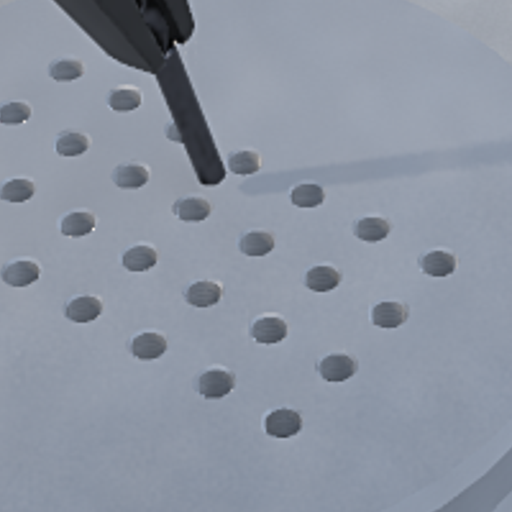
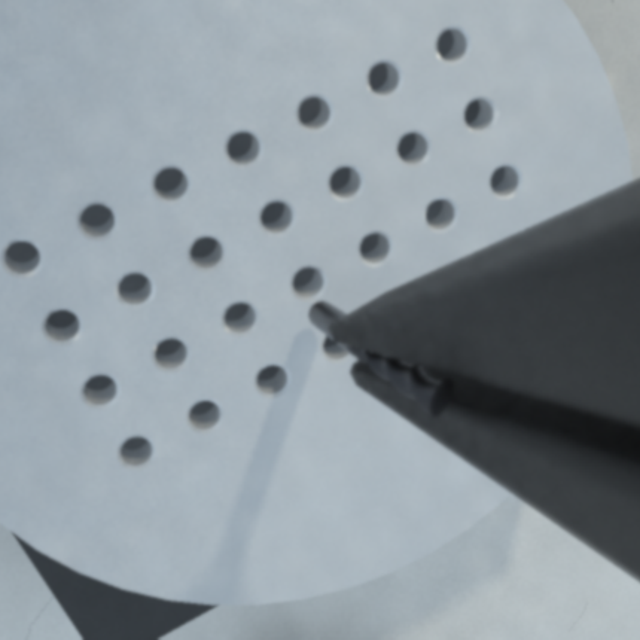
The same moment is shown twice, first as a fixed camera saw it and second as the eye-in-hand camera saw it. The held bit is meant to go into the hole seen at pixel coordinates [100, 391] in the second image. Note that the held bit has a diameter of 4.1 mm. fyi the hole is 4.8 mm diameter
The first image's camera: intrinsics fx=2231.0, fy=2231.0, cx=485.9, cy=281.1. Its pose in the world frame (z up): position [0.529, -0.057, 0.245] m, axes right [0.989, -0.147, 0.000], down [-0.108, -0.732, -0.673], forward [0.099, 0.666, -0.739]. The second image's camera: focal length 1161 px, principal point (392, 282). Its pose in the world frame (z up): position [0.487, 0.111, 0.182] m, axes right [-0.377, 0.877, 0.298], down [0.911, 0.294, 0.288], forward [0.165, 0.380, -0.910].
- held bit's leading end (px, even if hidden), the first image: (212, 176)
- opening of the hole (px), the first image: (388, 312)
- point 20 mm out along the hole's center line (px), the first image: (383, 208)
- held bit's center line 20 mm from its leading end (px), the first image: (176, 87)
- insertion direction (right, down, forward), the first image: [0.00, 0.67, 0.74]
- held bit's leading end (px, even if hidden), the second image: (321, 314)
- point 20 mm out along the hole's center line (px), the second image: (111, 448)
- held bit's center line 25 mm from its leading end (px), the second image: (356, 338)
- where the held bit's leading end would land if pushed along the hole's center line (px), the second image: (316, 307)
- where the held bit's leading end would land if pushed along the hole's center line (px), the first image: (214, 192)
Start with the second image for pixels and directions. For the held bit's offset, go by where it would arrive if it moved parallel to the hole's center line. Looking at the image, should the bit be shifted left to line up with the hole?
Yes
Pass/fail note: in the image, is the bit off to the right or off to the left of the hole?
Off to the right
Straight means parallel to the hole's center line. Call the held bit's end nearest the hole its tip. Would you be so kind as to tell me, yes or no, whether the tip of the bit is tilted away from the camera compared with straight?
Yes
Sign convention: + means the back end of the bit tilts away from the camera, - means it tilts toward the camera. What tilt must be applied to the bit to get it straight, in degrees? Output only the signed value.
+12
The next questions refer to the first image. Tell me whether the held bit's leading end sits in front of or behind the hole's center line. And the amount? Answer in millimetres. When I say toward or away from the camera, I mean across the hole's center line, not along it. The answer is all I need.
25.5 mm behind
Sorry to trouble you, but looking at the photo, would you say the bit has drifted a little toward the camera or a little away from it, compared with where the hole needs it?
away
